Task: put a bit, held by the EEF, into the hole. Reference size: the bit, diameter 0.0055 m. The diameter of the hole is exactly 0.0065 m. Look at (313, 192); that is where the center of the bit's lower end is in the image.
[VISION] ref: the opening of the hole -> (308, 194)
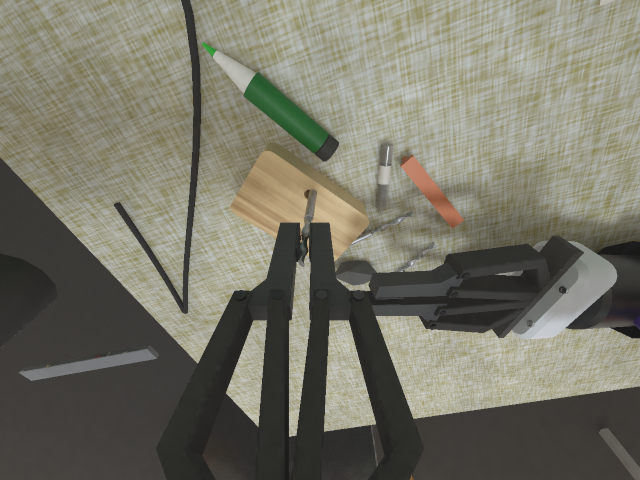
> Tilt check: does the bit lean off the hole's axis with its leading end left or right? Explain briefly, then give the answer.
Leading end at (313, 192)
50 mm back along its center line: (304, 241)
If it were straight, that would be at (310, 229)
The difference has a component of 5.0 px left
At about 1.88 px/mm, that's 5.0 / 1.88 = 2.7 mm
Its rear end leans asin(2.7 / 50) = 3° that way, so its leading end points right
Answer: Right

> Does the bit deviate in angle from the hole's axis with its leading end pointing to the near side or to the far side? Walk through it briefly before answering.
If it were straight, the bit would be seen about 22° from end-on
It's seen about 32° from end-on
Its rear end leans 32 - 22 = 10° to the far side, so its leading end points to the near side
Answer: Near side

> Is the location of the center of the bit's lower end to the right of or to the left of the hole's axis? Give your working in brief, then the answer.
Leading end at (313, 192), hole at (308, 194)
Gap along the axis ≈ 2.0 mm
Pushed straight in, it lands at (313, 191)
Its miss has a component of 4.2 px right
Scale that way ≈ 1.45 px/mm
Offset = 4.2 / 1.45 = 2.9 mm
Answer: Right
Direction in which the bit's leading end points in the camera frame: [0.07, -0.66, 0.74]
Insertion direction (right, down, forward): [0.00, -0.54, 0.84]
